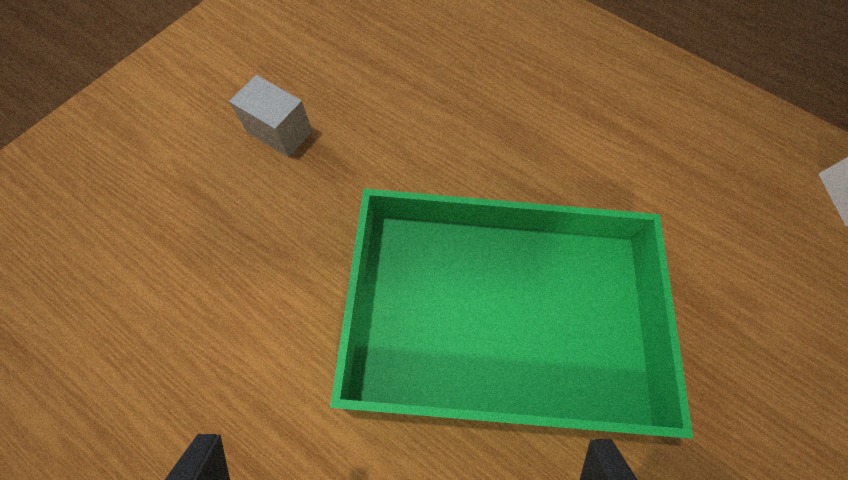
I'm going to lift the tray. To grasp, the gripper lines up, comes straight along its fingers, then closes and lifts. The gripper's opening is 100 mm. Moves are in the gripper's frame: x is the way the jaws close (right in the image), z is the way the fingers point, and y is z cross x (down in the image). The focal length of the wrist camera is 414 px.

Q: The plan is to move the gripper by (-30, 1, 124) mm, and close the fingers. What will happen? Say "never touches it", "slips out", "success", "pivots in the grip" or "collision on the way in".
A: success

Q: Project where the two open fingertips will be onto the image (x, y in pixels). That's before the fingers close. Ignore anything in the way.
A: (267, 264) and (448, 268)

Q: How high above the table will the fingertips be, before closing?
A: 16 mm

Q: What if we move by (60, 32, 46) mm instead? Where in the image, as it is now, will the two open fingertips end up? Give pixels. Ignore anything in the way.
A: (431, 420) and (668, 424)

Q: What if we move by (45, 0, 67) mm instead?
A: (399, 325) and (628, 330)
